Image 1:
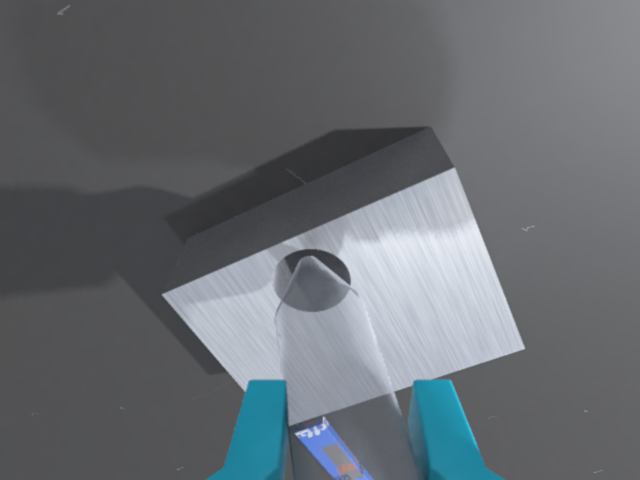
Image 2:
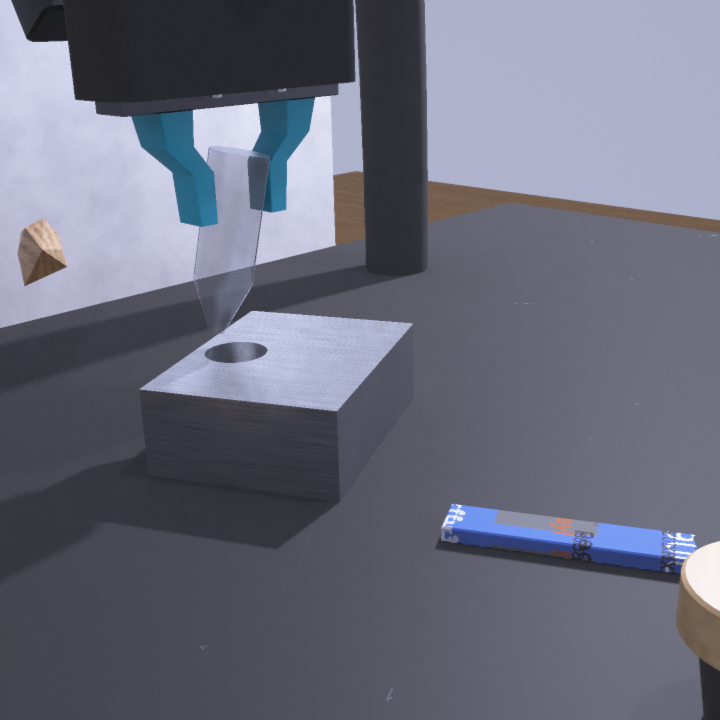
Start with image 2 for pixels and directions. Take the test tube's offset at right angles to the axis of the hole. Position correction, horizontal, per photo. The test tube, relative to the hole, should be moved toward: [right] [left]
Right
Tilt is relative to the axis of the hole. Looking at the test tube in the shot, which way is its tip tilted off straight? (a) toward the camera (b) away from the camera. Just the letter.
a
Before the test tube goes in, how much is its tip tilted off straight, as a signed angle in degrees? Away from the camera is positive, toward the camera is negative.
-1.6°
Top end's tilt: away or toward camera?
away
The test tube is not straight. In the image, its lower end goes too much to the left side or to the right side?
left
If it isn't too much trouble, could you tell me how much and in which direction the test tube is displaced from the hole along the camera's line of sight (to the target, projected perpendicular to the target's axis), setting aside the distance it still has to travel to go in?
9.8 mm away from the camera
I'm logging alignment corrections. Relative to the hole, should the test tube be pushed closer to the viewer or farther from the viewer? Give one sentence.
It should be pushed closer to the viewer.
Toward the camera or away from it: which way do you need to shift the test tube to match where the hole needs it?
Toward
